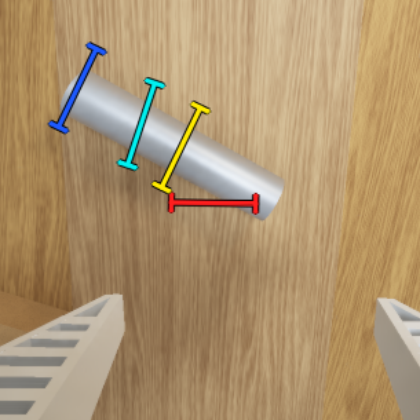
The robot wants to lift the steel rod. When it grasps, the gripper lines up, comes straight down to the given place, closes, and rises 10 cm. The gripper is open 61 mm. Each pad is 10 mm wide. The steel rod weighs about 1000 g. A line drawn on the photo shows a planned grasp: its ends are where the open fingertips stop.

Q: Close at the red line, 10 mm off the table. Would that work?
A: No
